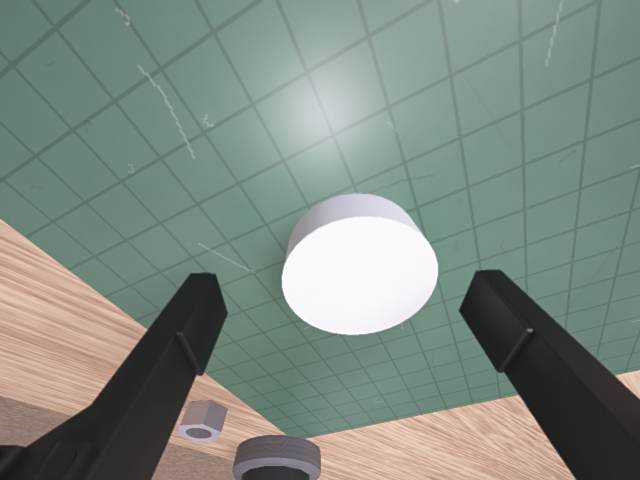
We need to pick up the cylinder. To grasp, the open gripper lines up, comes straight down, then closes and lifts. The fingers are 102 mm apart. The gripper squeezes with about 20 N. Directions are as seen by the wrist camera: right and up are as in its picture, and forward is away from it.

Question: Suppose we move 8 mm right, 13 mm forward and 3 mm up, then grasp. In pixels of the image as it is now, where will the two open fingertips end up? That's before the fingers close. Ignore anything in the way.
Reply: (251, 280) and (466, 278)

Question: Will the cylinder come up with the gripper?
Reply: Yes

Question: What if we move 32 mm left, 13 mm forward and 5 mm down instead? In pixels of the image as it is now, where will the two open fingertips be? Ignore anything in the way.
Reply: (166, 298) and (381, 296)

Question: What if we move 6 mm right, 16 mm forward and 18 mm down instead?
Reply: (249, 323) and (459, 321)

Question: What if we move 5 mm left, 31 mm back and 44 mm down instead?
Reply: (163, 469) and (515, 466)

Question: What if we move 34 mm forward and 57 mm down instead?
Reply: (247, 382) and (429, 380)
